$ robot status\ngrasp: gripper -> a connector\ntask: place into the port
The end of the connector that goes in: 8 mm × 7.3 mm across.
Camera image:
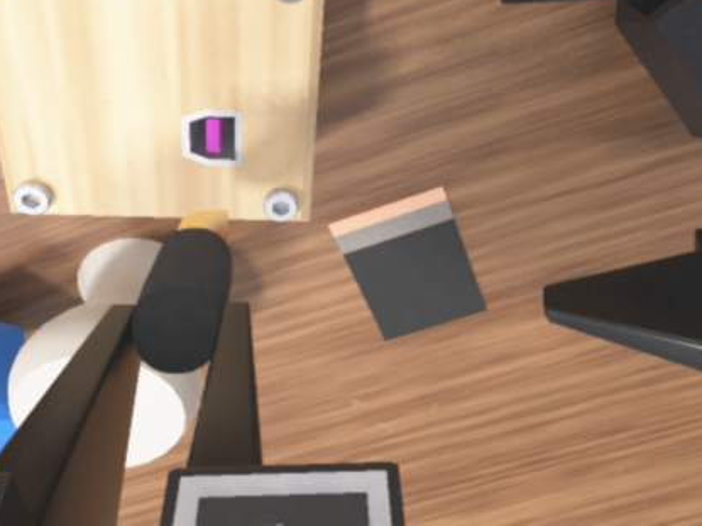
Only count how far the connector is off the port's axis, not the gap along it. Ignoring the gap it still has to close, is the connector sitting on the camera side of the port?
No
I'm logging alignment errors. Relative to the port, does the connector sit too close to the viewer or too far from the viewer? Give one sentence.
It sits too far from the viewer.
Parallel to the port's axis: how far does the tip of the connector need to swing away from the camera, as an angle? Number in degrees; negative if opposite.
-16
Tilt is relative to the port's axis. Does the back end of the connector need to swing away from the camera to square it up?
Yes
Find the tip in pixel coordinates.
x=206, y=233
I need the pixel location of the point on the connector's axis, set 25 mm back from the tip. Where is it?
x=182, y=310
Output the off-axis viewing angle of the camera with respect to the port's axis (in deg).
31°
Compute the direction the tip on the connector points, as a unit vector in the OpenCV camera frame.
[-0.08, -0.22, 0.97]
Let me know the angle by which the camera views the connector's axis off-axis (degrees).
23°
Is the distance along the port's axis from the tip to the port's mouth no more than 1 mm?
No
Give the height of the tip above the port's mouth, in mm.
11.9 mm
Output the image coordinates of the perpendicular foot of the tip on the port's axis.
x=202, y=176
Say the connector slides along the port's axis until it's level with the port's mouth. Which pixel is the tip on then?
x=215, y=191
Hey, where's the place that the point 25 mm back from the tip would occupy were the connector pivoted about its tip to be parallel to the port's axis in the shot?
x=181, y=355
